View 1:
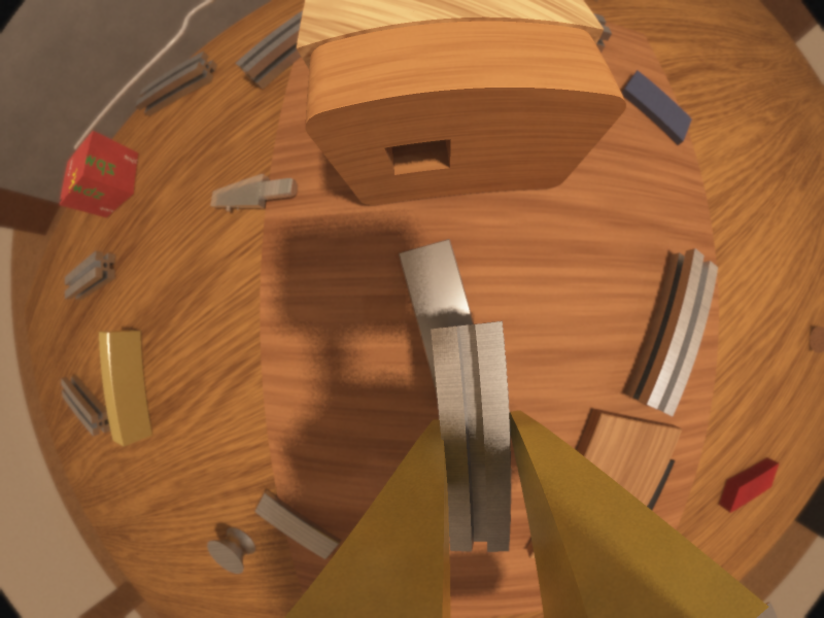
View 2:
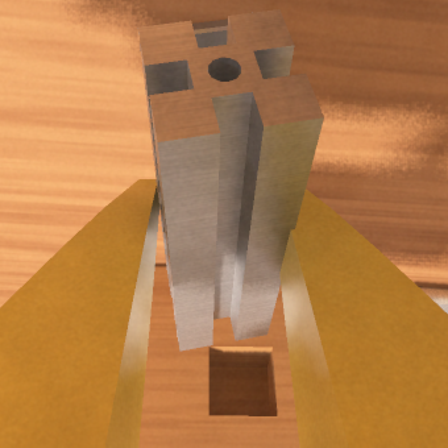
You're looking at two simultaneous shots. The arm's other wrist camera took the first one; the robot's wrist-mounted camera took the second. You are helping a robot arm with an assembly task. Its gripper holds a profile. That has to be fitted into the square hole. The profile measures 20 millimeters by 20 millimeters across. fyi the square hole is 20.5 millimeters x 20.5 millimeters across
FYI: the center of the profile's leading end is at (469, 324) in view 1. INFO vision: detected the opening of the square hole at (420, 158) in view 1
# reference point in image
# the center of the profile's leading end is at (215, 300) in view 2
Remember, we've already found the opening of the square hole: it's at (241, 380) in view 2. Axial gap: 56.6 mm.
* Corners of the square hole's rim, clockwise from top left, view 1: (384, 147), (450, 139), (450, 168), (394, 175)
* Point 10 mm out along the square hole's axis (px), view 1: (423, 184)
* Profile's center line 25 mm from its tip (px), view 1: (476, 403)
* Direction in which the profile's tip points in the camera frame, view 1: [-0.10, -0.99, 0.06]
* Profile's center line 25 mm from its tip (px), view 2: (217, 252)
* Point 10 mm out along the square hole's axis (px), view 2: (243, 369)
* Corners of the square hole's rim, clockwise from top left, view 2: (208, 346), (272, 347), (277, 416), (208, 415)
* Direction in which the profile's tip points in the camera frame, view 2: [0.01, 0.62, 0.79]
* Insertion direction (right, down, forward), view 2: [0.01, 0.65, 0.76]
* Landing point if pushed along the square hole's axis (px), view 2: (212, 377)
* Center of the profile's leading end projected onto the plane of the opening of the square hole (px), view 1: (447, 156)

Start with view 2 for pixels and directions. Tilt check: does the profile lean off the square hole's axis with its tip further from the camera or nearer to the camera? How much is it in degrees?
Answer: Further, 2°

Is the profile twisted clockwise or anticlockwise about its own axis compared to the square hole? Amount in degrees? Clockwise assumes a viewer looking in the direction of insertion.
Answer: Anticlockwise, 11°

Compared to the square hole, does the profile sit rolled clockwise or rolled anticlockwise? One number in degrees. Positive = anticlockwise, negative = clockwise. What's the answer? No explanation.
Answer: 11

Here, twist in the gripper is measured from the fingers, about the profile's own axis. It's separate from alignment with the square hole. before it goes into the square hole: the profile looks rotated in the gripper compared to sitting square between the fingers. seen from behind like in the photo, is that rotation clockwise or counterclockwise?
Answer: counterclockwise
